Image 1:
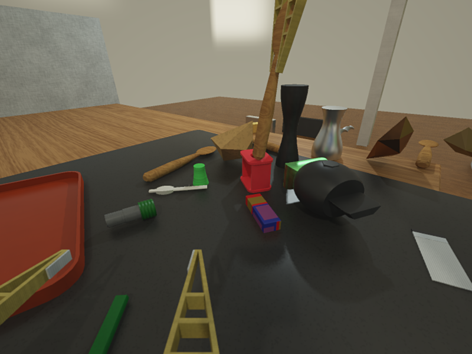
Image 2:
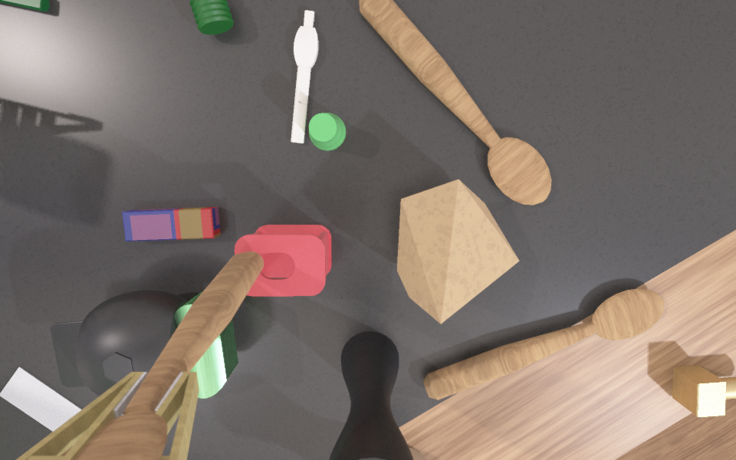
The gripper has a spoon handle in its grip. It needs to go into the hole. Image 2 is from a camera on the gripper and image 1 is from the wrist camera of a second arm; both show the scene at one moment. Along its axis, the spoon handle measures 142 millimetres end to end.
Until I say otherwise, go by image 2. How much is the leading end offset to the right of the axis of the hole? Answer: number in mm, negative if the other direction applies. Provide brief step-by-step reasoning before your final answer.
Leading end at (249,260), hole at (276,266)
Gap along the axis ≈ 1.8 mm
Pushed straight in, it lands at (250,259)
Its miss has a component of 26.0 px left
Scale that way ≈ 2.11 px/mm
Offset = 26.0 / 2.11 = 12.3 mm
Answer: -12.3
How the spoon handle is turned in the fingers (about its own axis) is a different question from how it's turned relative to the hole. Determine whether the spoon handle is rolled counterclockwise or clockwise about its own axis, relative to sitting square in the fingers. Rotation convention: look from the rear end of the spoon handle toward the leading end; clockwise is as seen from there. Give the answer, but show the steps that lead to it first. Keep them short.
Across its leading end, its midline runs from (247,253) to (251,267)
Square in the fingers, that would run from (248,253) to (249,267)
So it's rolled about 12° counterclockwise
Answer: Counterclockwise
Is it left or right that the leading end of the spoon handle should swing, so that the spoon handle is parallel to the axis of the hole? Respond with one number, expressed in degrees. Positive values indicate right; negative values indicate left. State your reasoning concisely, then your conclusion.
Leading end at (249,260)
50 mm back along its center line: (211,312)
If it were straight, that would be at (210,290)
The difference has a component of 0.1 px left
At about 2.81 px/mm, that's 0.1 / 2.81 = 0.0 mm
Its rear end leans asin(0.0 / 50) = 0° that way
Answer: 0
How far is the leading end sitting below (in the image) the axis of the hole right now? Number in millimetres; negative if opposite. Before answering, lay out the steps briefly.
Leading end at (249,260), hole at (276,266)
Gap along the axis ≈ 1.8 mm
Pushed straight in, it lands at (250,259)
Its miss has a component of 6.5 px toward the top of the picture
Scale that way ≈ 2.06 px/mm
Offset = 6.5 / 2.06 = 3.2 mm
Answer: -3.2
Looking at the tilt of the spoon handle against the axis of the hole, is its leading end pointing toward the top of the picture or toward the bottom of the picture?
Up
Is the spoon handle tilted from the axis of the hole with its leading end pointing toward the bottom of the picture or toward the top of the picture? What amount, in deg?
Up, 9°
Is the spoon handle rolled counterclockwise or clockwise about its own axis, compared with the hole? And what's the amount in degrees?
Counterclockwise, 12°
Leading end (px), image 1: (257,158)
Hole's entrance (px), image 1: (256,155)
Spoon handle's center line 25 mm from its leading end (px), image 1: (262,136)
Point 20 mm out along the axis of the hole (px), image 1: (257,139)
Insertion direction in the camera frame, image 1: [0.02, 0.89, 0.45]
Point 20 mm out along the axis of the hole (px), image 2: (266,276)
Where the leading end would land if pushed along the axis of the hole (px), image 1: (257,159)
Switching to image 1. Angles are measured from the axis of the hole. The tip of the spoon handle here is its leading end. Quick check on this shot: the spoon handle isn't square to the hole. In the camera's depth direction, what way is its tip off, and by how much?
Toward the camera, 3°
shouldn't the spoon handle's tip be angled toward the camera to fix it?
no
